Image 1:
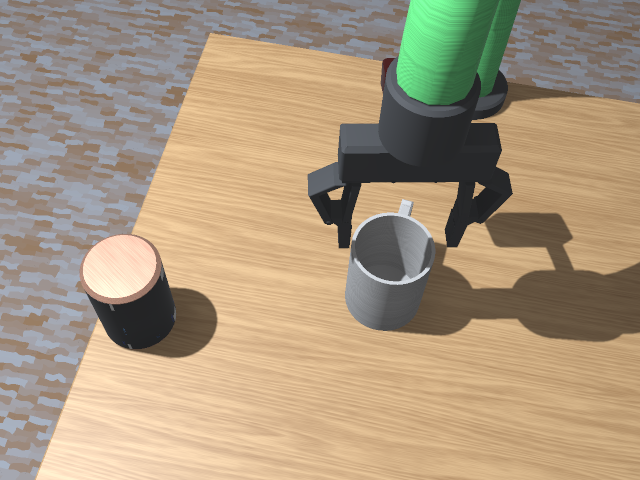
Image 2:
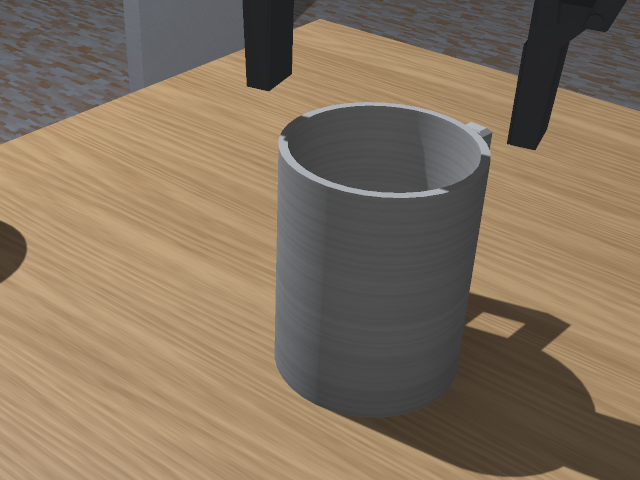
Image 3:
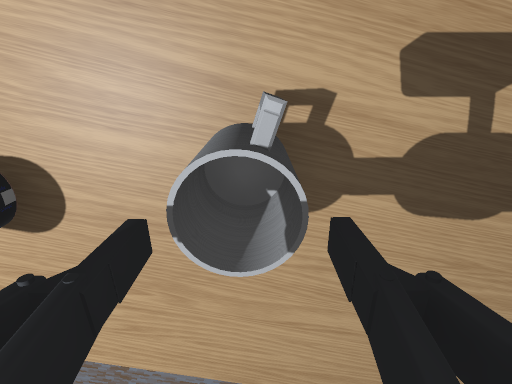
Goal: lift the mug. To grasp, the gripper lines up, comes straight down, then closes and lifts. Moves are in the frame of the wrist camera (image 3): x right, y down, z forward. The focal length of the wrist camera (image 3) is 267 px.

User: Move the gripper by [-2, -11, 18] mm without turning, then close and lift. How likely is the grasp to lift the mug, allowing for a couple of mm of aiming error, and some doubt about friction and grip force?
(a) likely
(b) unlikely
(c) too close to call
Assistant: a
